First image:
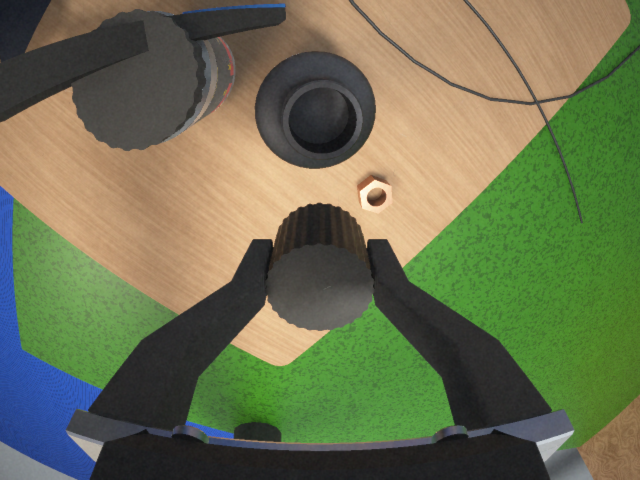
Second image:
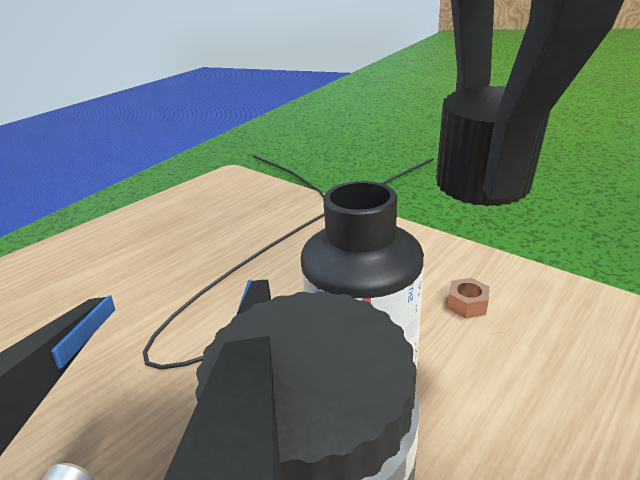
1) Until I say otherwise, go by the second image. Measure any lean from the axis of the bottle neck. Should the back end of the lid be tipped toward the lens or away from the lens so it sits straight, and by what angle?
Away from the lens, 6°
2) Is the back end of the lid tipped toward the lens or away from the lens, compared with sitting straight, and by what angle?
Toward the lens, 6°
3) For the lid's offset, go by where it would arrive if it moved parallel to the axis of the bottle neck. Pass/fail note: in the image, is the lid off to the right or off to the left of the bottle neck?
Off to the right
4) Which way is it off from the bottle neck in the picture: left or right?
Right
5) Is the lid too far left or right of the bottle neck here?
right
